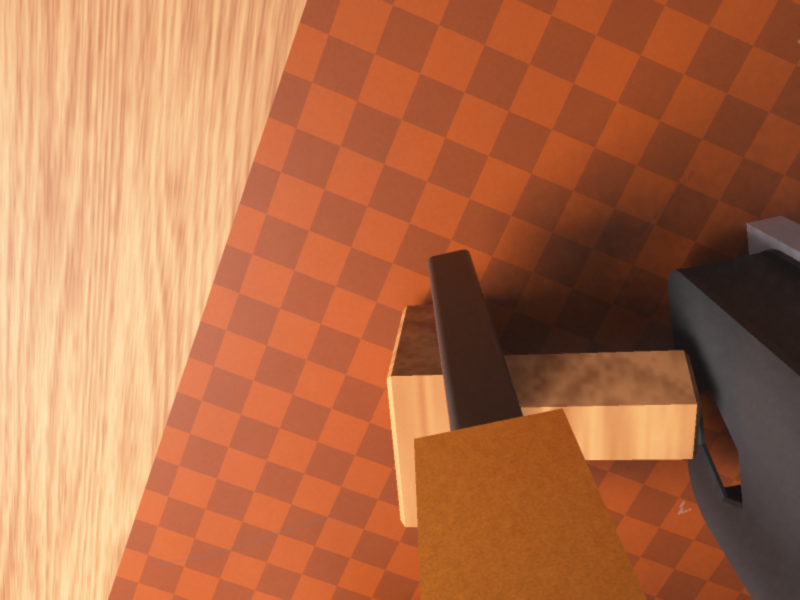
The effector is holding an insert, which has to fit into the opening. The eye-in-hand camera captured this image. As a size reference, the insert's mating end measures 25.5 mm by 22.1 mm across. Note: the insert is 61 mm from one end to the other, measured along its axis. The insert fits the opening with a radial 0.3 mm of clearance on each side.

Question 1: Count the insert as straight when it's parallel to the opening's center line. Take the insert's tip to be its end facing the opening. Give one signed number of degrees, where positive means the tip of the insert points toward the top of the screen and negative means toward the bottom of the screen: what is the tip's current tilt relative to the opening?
-10.1

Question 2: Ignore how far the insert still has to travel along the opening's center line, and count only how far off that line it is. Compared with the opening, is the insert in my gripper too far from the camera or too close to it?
It's too close to the camera.

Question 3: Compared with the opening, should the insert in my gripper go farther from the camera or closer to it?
It should go farther from the camera.

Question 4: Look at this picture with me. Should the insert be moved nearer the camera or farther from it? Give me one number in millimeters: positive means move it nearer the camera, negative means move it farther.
-4 mm

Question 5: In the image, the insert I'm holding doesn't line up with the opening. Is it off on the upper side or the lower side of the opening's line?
upper

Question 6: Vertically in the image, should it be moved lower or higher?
Lower

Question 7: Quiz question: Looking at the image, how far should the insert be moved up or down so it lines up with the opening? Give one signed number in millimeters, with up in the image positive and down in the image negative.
-10 mm
